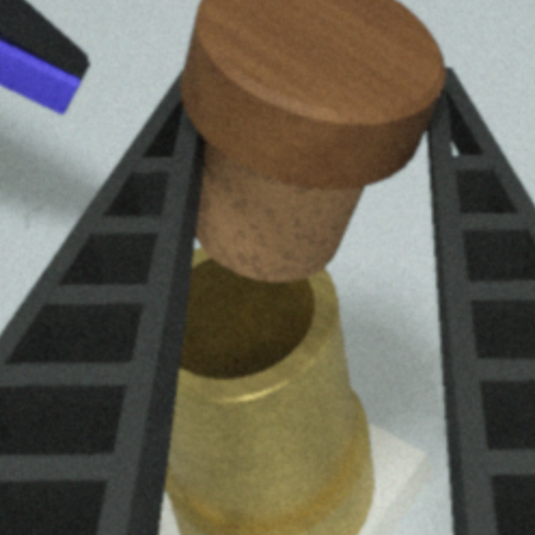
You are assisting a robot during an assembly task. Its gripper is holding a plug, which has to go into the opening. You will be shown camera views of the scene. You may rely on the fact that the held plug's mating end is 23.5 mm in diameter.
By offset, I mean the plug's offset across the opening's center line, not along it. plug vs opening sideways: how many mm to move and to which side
6.9 mm, left
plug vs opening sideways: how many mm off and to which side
6.9 mm, right
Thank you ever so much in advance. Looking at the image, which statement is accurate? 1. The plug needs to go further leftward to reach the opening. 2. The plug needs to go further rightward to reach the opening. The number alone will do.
1
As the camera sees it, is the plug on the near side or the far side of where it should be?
the near side
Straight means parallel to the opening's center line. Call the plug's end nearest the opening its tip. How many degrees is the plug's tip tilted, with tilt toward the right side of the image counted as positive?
-20°
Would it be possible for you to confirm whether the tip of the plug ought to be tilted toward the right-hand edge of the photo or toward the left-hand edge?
It ought to be tilted toward the right-hand edge.
